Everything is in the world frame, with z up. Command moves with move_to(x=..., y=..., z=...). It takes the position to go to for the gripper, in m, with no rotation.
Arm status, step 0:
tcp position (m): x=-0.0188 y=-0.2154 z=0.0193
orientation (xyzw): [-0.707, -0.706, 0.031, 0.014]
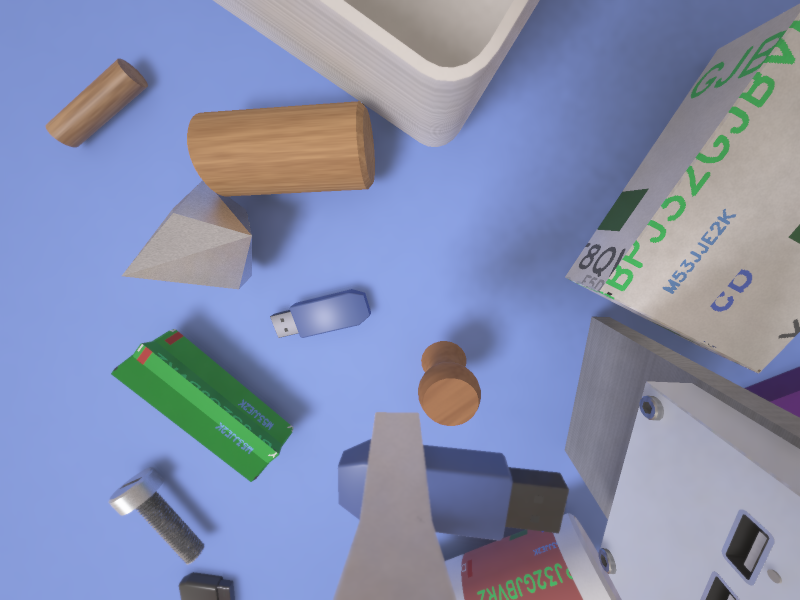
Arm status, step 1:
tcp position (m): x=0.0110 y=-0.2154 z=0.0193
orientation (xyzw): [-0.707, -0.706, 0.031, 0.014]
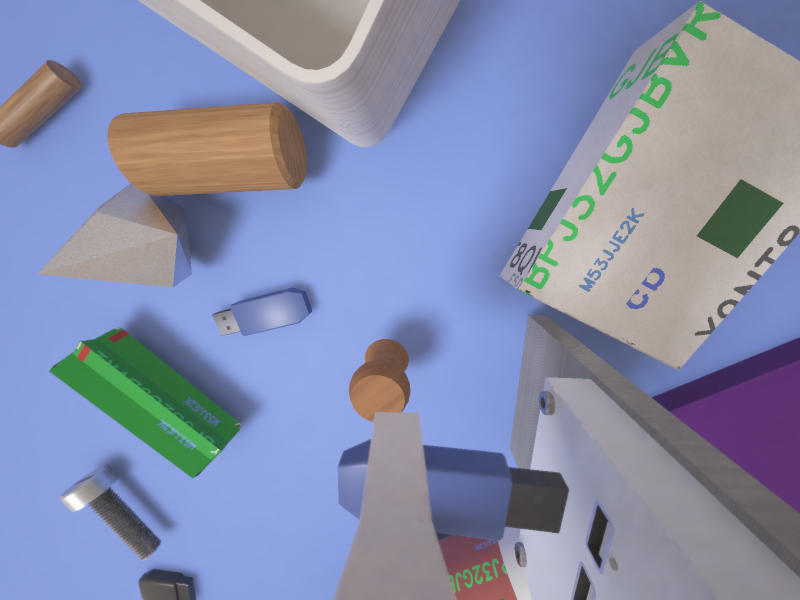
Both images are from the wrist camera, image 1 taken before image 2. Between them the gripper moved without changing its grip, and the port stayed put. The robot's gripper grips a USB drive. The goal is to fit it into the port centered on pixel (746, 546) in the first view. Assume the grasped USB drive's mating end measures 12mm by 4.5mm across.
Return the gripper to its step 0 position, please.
move_to(x=-0.0188, y=-0.2154, z=0.0193)
